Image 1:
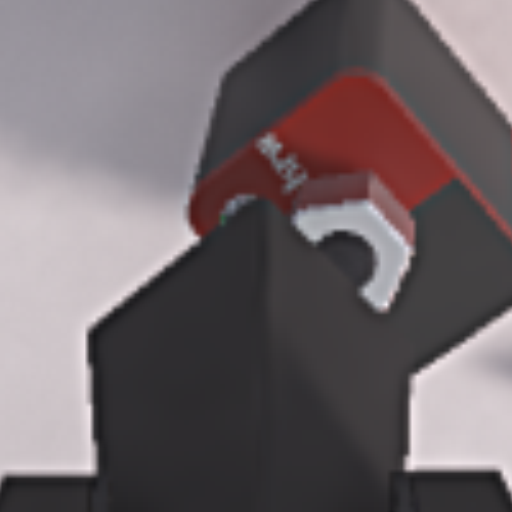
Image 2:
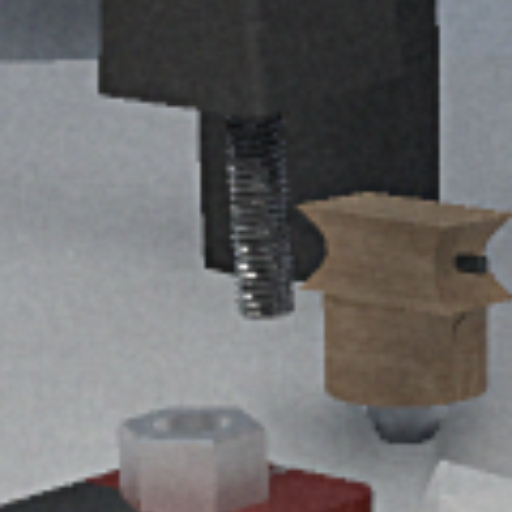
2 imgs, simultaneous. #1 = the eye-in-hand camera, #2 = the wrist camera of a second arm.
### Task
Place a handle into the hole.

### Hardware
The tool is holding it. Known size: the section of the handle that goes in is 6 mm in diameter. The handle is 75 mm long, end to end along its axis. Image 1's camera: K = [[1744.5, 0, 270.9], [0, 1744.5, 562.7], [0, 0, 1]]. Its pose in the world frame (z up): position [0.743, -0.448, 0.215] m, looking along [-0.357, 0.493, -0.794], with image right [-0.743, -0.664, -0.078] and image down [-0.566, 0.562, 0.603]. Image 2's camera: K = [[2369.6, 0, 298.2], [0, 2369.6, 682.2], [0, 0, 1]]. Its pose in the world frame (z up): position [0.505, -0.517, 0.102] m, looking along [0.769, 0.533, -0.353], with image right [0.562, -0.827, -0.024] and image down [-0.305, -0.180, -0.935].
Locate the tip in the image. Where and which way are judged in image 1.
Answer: [248, 220]

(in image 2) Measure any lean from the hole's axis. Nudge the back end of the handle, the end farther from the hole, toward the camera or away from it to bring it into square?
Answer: Away from it

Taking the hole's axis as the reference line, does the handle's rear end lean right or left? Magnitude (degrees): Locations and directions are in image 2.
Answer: Left, 2°

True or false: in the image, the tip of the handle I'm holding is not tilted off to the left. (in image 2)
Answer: True

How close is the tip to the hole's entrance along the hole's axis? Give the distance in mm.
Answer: 8.8 mm

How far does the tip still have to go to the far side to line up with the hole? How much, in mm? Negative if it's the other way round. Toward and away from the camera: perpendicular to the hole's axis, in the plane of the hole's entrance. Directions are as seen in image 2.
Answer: -10.3

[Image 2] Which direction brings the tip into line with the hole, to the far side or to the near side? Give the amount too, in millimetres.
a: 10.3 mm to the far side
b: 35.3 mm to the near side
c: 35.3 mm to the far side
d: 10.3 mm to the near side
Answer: d

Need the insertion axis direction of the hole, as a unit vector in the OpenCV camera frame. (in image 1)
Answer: [0.08, -0.60, 0.79]

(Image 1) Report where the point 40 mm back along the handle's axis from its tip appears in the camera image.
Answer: [251, 451]

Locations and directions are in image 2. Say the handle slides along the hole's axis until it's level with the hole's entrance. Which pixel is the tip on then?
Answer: [268, 395]

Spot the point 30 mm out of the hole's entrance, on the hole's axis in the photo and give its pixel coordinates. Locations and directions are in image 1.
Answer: [328, 409]

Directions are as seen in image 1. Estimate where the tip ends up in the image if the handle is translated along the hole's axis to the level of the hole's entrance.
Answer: [256, 183]

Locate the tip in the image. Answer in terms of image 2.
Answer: [266, 311]

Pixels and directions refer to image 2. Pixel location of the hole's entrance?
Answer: [191, 422]

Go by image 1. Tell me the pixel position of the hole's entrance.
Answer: [343, 262]

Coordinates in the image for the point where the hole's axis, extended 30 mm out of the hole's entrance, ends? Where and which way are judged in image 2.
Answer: [178, 115]
